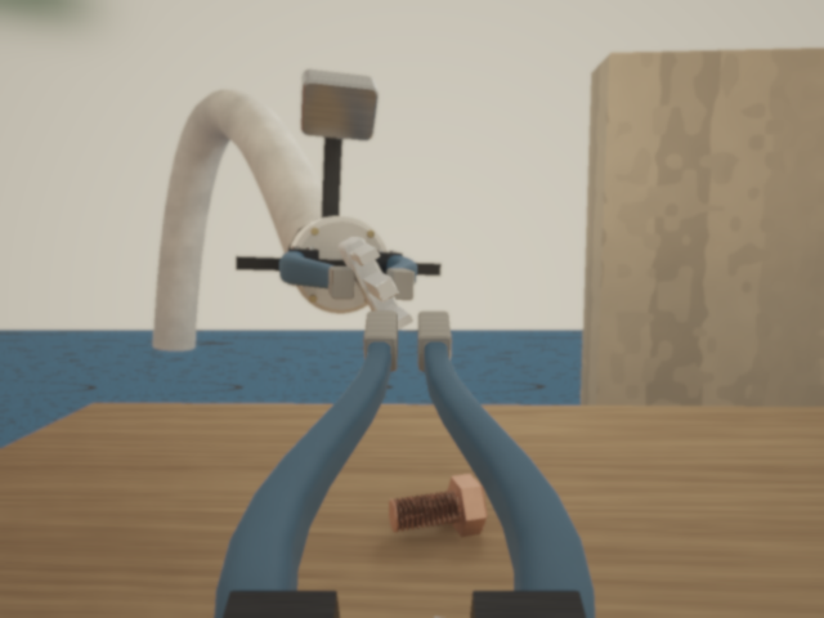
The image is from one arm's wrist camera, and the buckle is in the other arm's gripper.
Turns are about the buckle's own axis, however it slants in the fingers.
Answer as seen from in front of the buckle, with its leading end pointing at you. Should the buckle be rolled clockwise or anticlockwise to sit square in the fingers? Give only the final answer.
clockwise

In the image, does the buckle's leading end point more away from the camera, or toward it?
toward

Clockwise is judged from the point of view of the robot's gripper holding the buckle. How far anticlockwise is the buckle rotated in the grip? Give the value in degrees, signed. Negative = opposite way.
-30
